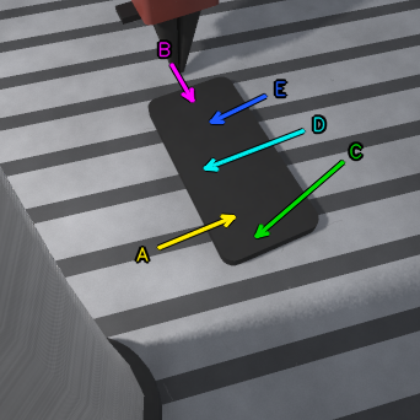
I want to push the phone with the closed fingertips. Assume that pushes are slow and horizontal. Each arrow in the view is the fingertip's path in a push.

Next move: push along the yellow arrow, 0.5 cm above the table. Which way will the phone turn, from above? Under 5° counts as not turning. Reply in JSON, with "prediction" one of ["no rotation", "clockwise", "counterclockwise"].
{"prediction": "counterclockwise"}

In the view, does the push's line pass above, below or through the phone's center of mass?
Below it

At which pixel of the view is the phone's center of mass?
(226, 160)

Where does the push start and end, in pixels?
From (159, 247) to (233, 217)
